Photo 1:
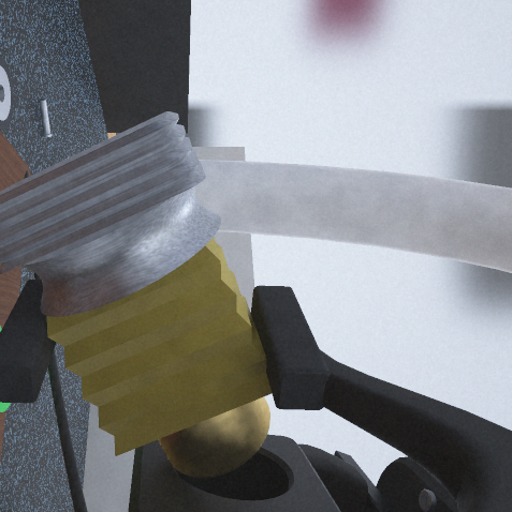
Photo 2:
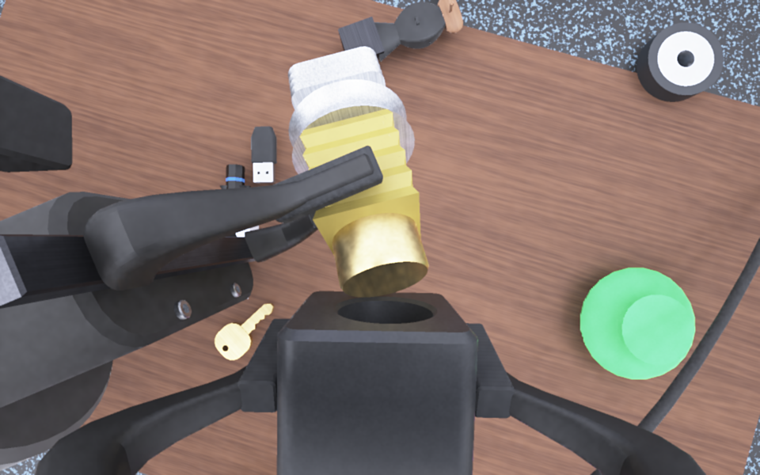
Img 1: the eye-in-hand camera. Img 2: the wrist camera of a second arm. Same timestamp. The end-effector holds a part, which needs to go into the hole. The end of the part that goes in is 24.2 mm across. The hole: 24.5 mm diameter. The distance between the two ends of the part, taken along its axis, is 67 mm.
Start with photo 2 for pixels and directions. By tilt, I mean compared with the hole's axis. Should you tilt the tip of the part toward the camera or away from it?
away
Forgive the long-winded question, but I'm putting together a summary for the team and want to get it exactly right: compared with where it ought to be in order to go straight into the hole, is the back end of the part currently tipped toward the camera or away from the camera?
Away
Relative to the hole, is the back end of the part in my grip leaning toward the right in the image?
No
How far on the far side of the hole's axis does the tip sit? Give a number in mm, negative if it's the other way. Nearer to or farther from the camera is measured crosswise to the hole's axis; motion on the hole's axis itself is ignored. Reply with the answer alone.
3.0
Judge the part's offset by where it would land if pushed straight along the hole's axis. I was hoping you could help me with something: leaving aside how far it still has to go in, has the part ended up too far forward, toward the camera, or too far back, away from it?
back
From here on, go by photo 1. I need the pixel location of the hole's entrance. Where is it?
[231, 465]
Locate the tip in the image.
[219, 432]
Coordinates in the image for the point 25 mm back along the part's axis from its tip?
[170, 336]
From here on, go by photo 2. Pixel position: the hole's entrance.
[385, 308]
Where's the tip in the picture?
[385, 280]
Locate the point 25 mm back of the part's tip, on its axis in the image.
[366, 203]
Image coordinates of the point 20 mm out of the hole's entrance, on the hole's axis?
[387, 230]
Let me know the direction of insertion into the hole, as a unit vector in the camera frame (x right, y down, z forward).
[-0.02, 1.00, 0.06]
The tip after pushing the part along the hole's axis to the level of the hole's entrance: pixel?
[385, 305]
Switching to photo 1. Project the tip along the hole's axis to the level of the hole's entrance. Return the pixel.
[217, 463]
